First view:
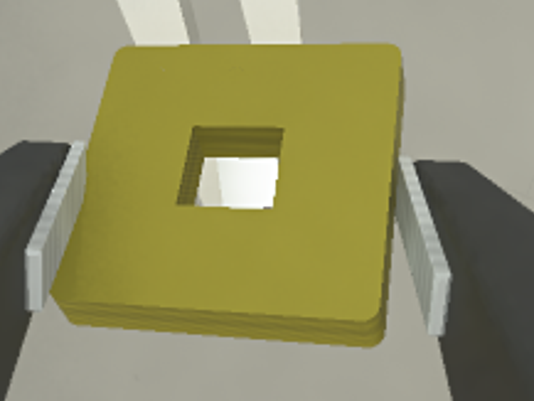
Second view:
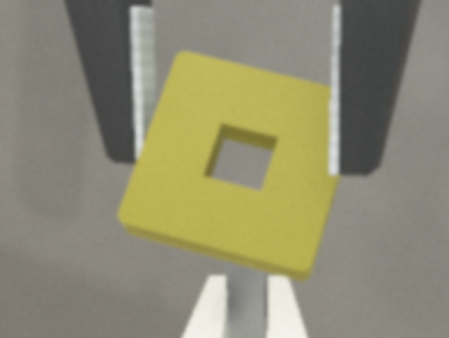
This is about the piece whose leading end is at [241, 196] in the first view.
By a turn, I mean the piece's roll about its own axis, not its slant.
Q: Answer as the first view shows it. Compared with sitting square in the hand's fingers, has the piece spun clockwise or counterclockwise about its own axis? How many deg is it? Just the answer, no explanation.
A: Clockwise, 7°
